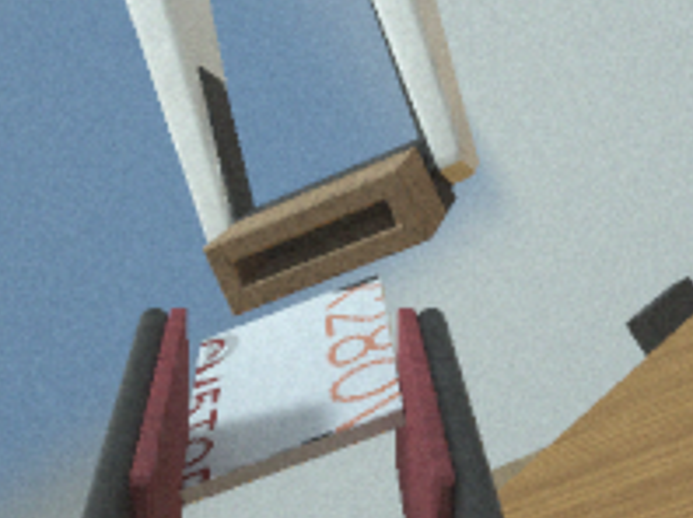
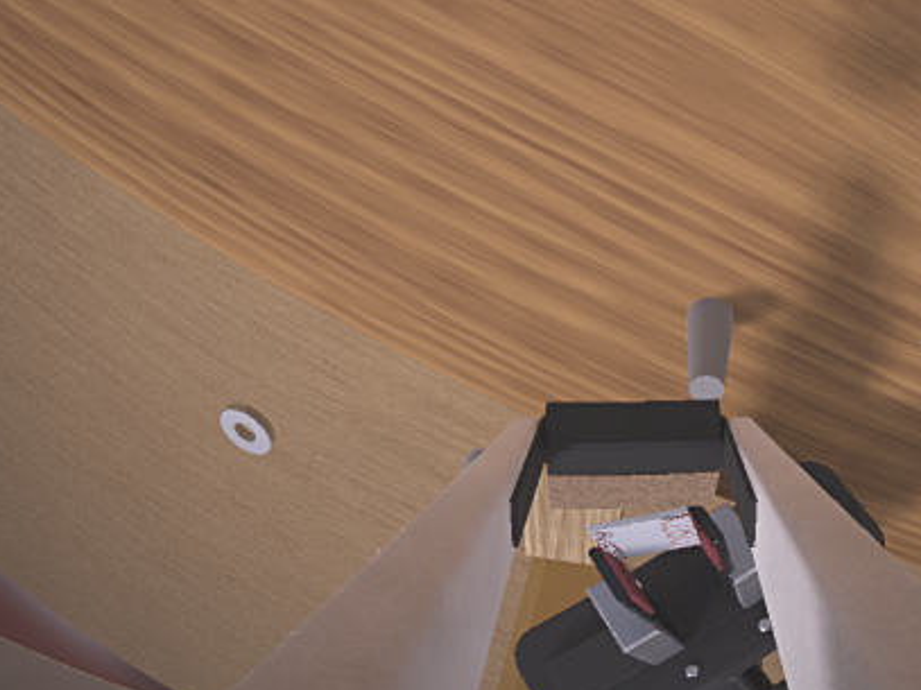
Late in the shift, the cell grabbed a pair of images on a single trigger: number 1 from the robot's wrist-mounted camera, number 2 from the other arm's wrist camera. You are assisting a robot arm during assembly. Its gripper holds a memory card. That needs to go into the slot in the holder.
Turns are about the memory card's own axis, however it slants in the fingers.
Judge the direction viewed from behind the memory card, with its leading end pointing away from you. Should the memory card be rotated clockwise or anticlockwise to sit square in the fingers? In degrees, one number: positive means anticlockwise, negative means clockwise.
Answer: -22
